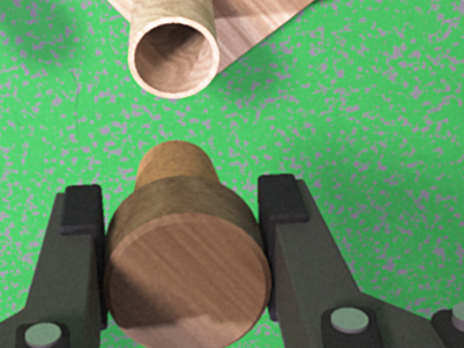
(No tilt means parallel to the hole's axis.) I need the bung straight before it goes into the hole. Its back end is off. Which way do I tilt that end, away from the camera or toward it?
Away from the camera.
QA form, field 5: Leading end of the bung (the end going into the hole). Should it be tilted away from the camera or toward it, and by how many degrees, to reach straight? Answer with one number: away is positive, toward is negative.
-7°
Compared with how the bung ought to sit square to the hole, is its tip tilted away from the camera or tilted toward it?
Away from the camera
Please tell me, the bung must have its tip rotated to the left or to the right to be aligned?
To the right.
